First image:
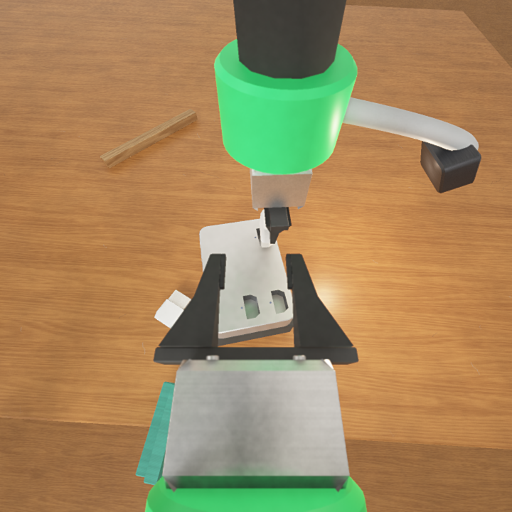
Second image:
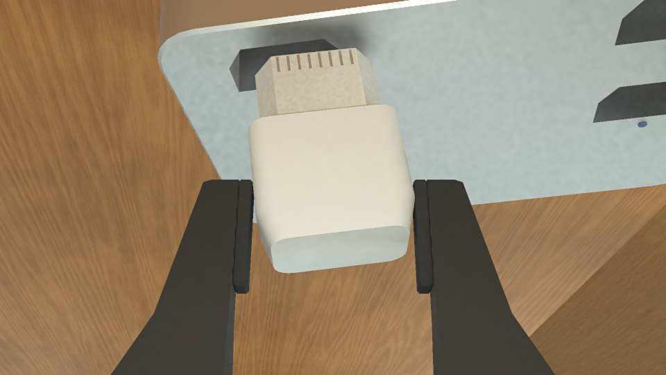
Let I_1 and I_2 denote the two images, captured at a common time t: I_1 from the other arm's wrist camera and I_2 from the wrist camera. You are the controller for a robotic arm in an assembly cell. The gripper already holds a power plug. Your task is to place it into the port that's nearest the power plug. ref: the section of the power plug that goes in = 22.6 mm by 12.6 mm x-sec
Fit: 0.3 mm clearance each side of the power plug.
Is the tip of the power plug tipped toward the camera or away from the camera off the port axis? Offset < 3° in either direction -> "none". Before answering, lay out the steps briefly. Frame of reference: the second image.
Tip at (314, 72)
30 mm back along its center line: (334, 208)
If it were straight, that would be at (320, 211)
The difference has a component of 1.6 px toward the camera
At about 2.65 px/mm, that's 1.6 / 2.65 = 0.6 mm
Its rear end leans asin(0.6 / 30) = 1° that way, so its tip points away from the camera
Final answer: none

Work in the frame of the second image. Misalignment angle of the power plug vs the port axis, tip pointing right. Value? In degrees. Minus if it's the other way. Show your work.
Tip at (314, 72)
30 mm back along its center line: (334, 208)
If it were straight, that would be at (320, 211)
The difference has a component of 13.9 px right
At about 5.77 px/mm, that's 13.9 / 5.77 = 2.4 mm
Its rear end leans asin(2.4 / 30) = 5° that way, so its tip points left
Final answer: -5

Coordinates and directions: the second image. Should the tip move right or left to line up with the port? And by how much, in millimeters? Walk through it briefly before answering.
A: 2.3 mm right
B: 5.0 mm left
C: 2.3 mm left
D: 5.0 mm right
Tip at (314, 72), port at (288, 65)
Gap along the axis ≈ 4.0 mm
Pushed straight in, it lands at (313, 55)
Its miss has a component of 25.4 px right
Scale that way ≈ 5.1 px/mm
Offset = 25.4 / 5.1 = 5.0 mm
Final answer: B

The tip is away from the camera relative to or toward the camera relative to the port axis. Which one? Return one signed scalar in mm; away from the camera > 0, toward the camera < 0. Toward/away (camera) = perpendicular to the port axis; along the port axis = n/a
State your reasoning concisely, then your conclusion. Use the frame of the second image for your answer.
The second image: tip at (314, 72), port at (288, 65)
The first image: tip at (266, 238), port at (263, 236)
Let g be the gap along the axis, d the offset away from the second image's camera, and s the offset to the right in the second image
s ≈ 5.0 mm
In the second image it looks 1.4 mm out along the axis: 0.79 g + 0.61 d - 0.01 s = 1.4
In the first image it looks 3.4 mm across the axis (right is positive): -0.99 d + 0.13 s = 3.4
Solving: g = 4.0 mm, d = -2.8 mm
Final answer: -2.8

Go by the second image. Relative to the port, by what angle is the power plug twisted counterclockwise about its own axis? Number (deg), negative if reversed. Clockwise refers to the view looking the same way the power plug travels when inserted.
-8
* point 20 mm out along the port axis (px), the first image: (264, 225)
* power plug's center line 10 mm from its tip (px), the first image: (267, 233)
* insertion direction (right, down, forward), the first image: [-0.02, 0.48, 0.88]
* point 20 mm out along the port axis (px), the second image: (290, 151)
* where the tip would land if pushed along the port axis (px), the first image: (266, 240)

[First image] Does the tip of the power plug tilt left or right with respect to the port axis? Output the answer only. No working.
left
